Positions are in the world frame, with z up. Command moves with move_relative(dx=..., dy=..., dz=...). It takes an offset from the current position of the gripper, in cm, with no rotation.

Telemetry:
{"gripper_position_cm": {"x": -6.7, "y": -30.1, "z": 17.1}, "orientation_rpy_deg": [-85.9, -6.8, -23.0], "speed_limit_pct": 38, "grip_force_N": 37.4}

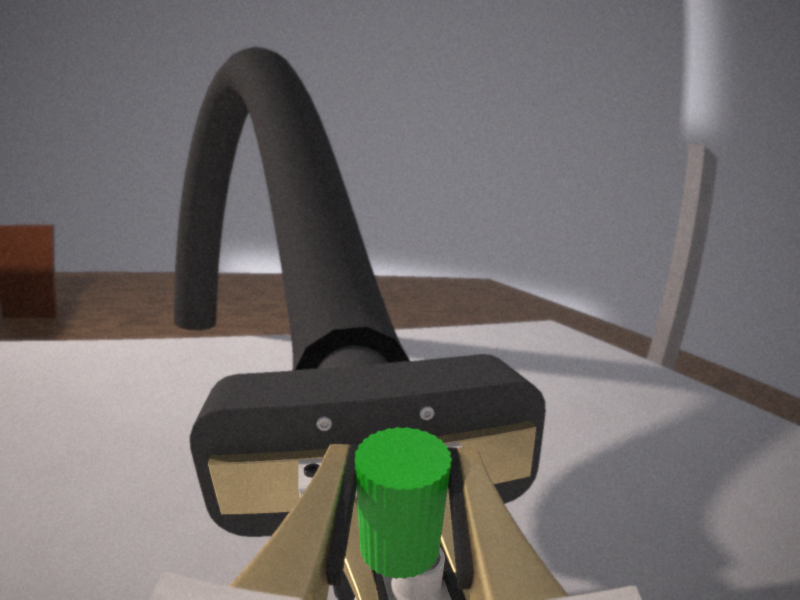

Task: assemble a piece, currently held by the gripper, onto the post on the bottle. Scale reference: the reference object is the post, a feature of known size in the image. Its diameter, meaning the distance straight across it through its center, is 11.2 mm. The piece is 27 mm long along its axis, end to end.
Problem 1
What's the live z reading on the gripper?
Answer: 17.1
